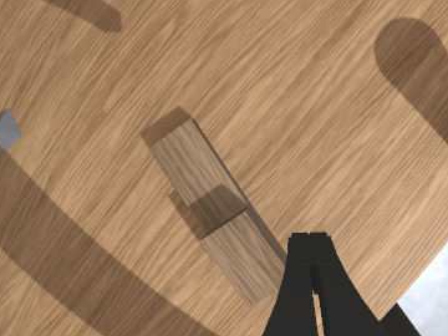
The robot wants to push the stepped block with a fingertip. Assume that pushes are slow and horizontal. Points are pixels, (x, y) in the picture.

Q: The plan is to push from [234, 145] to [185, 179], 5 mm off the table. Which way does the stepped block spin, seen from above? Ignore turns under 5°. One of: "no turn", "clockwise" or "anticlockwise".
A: anticlockwise
